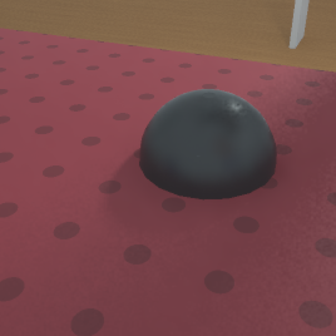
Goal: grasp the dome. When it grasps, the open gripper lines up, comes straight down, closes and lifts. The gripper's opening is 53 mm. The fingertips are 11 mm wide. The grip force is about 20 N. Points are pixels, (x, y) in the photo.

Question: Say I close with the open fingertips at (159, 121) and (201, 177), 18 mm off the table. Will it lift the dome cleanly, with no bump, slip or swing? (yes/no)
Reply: no
